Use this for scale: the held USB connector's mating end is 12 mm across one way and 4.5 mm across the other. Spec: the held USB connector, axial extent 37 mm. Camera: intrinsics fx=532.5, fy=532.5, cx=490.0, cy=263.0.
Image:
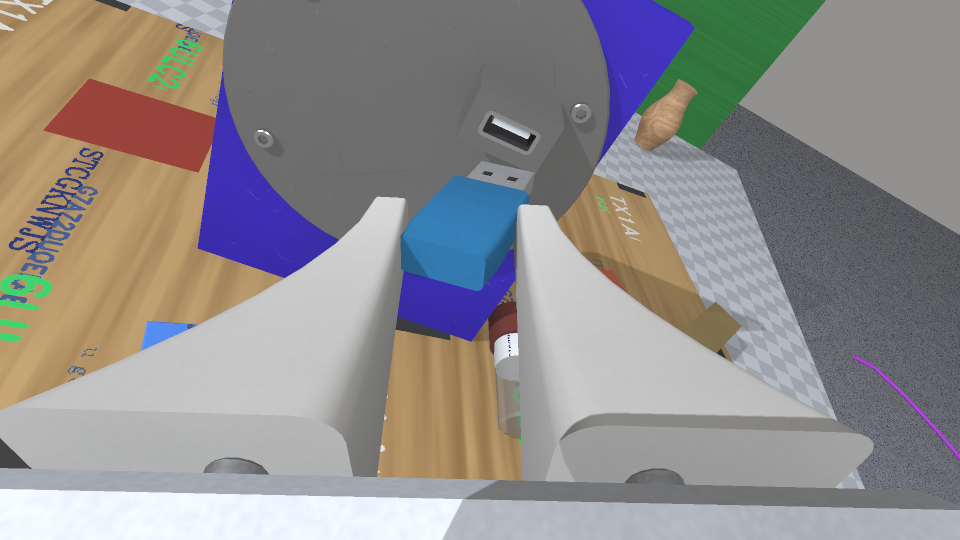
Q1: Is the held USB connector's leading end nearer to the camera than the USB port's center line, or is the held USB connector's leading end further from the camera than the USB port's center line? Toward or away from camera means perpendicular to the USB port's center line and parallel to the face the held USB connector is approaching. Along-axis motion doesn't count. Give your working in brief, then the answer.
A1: Leading end at [506, 175], USB port at [509, 133]
Gap along the axis ≈ 17.0 mm
Pushed straight in, it lands at [508, 137]
Its miss has a component of 3.9 px further from the camera
Scale that way ≈ 3.81 px/mm
Offset = 3.9 / 3.81 = 1.0 mm
=> further
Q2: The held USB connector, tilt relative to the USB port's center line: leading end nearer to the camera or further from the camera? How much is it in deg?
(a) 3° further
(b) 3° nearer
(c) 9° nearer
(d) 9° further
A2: d
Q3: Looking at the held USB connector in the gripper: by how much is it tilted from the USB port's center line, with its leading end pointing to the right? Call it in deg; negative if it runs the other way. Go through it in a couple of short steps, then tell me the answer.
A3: Leading end at [506, 175]
30 mm back along its center line: [456, 242]
If it were straight, that would be at [503, 269]
The difference has a component of 47.5 px to the left
At about 5.83 px/mm, that's 47.5 / 5.83 = 8.1 mm
Its rear end leans asin(8.1 / 30) = 16° that way, so its leading end points to the right
=> 16
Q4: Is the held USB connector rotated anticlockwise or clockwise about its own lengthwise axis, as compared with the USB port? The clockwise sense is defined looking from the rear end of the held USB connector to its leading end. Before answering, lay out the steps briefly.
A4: Across its leading end, its midline runs from [480, 169] to [533, 181]
Matched to the USB port, that would run from [483, 160] to [530, 190]
So it's rolled about 22° anticlockwise
=> anticlockwise
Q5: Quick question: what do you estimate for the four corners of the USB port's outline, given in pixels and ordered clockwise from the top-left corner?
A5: [490, 114], [536, 136], [527, 151], [481, 131]
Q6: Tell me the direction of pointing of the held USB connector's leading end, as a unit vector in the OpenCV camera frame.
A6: [0.31, -0.51, 0.80]
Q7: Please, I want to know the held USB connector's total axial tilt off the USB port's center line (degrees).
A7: 18°
